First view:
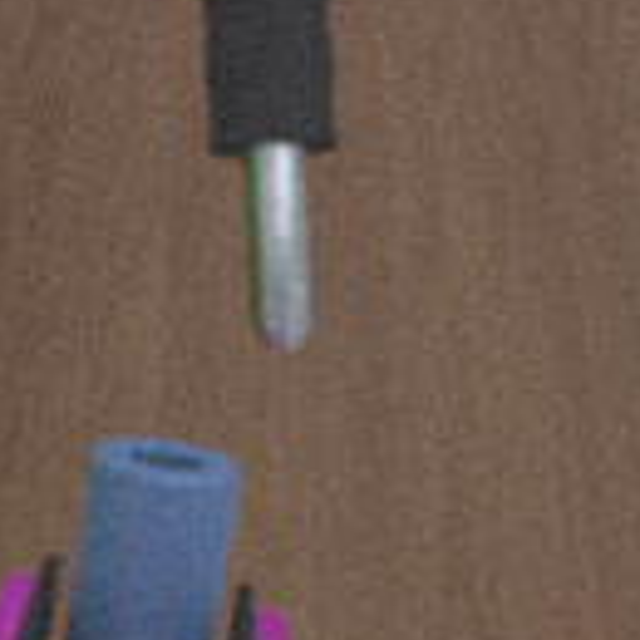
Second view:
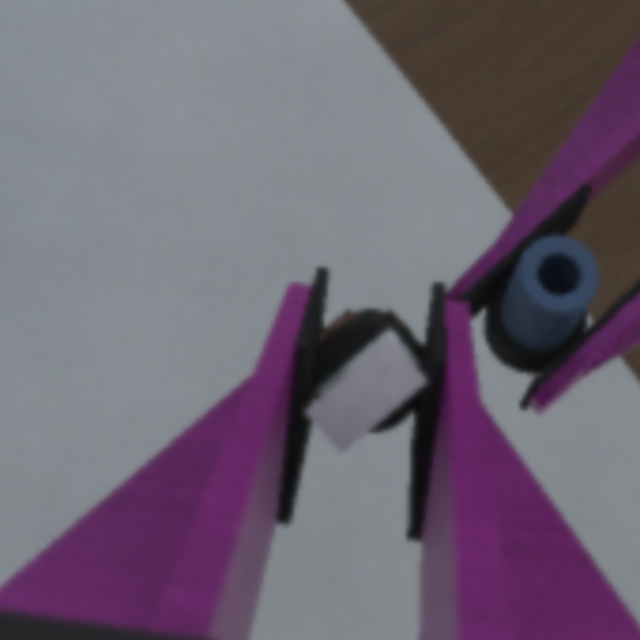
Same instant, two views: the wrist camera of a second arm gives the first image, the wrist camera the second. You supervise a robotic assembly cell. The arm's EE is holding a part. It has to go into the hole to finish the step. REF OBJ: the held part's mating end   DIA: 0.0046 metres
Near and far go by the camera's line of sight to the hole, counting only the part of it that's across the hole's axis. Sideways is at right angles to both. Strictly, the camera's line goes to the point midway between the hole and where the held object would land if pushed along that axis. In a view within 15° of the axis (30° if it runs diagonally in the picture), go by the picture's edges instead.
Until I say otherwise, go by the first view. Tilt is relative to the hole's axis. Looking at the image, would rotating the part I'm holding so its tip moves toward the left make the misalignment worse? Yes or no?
No

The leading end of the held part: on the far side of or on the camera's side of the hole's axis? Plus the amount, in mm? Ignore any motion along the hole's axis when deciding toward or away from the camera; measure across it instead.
Far side, 24 mm

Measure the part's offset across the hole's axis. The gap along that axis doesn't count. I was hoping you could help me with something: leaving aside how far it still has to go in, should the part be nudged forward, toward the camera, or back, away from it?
forward

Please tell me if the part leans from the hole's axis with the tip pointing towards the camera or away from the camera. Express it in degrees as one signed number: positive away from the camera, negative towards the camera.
-14

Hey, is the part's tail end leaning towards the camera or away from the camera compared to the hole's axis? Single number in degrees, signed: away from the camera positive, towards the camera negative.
14
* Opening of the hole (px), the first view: [166, 457]
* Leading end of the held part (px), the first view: [283, 347]
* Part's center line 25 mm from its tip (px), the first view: [266, 25]
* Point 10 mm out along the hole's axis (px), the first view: [188, 308]
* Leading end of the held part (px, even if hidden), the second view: [371, 349]
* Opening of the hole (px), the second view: [559, 274]
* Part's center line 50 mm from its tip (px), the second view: [367, 384]
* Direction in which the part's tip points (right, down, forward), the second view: [0.03, -0.09, 1.00]
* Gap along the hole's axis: 4 mm
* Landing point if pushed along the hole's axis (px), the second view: [370, 357]
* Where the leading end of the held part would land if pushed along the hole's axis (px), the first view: [275, 394]

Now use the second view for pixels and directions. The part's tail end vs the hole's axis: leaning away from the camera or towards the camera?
Towards

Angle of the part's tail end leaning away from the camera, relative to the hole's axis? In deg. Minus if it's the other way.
-18
